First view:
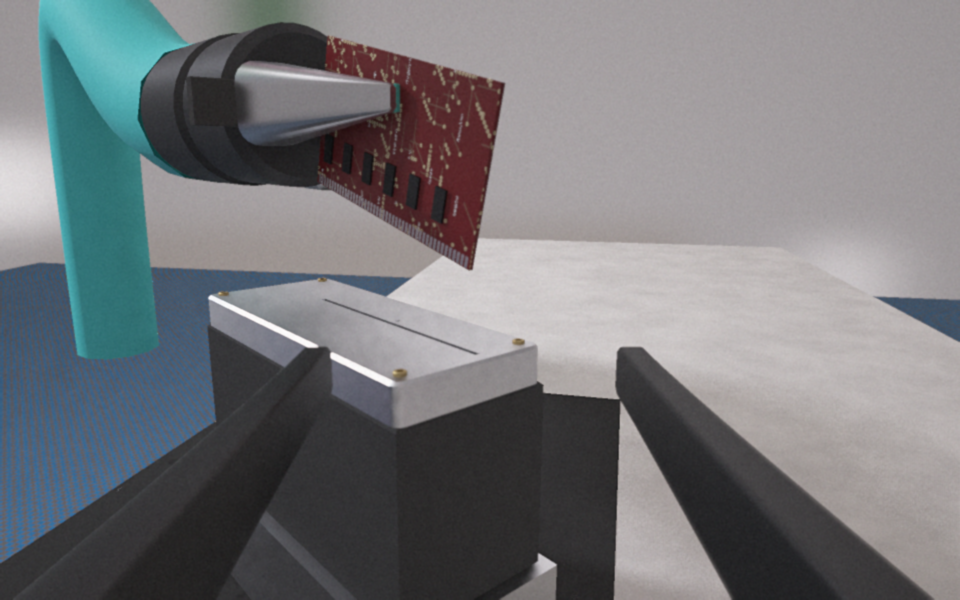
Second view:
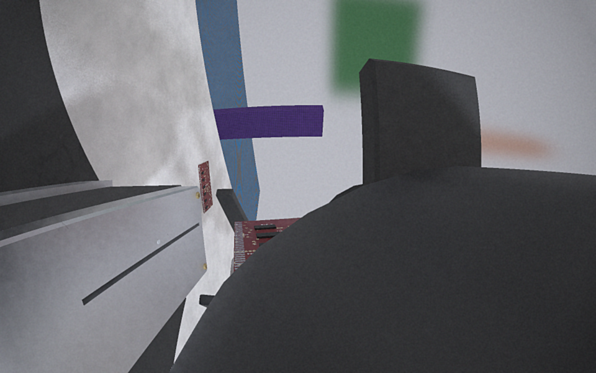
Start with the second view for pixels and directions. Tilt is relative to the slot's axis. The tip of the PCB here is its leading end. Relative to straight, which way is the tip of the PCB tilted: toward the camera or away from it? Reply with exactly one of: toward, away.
toward
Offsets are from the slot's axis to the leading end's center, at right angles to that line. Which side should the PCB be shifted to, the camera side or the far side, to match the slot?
The far side, 5.1 mm.
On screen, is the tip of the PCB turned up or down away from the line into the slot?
down
